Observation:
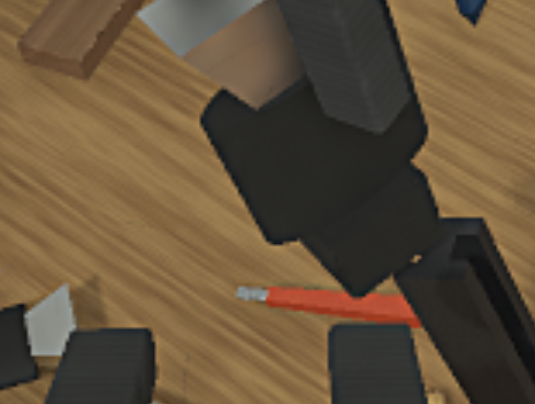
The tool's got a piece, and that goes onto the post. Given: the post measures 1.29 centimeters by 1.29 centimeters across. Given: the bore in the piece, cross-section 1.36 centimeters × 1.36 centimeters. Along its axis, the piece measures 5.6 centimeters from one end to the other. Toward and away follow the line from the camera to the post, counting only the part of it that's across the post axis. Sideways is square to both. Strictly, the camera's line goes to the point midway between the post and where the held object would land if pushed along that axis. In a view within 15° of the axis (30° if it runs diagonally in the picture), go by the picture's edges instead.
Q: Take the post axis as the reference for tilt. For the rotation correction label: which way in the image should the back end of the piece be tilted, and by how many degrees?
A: Left, 5°
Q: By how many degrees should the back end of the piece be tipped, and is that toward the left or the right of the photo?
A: 5°, toward the left.
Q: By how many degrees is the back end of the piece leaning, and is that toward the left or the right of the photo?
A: 5°, toward the right.
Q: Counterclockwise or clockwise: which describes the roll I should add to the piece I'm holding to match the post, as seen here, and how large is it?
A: Counterclockwise, 37°.
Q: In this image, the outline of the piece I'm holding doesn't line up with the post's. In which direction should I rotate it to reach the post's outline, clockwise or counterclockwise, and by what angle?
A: Counterclockwise, 37°.
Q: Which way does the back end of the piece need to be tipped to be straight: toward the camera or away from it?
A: The back end needs to be tipped away from the camera.
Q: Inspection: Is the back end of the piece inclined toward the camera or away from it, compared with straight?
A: The back end is inclined 7° toward the camera.
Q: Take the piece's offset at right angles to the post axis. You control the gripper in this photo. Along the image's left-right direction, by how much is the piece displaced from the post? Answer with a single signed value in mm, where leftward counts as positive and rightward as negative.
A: +9 mm
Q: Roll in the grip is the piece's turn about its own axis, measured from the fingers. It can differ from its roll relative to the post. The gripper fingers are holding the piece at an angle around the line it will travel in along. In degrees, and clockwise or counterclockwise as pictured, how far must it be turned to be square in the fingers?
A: 20 degrees, counterclockwise
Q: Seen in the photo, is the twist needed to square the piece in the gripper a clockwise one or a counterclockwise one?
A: It's a counterclockwise twist.
